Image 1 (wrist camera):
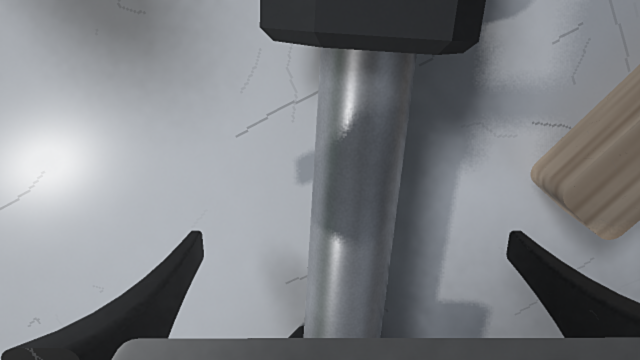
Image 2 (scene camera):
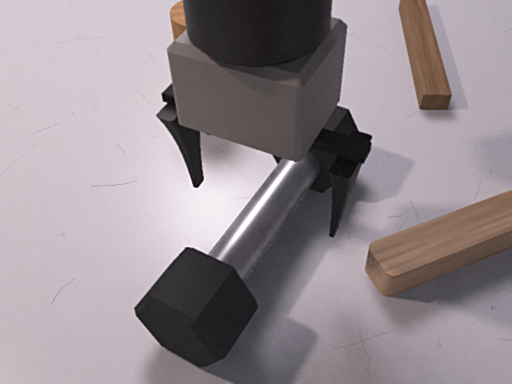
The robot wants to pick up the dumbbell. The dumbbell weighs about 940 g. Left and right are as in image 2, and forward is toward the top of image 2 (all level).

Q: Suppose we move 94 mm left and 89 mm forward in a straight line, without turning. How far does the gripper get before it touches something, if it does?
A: About 34 mm
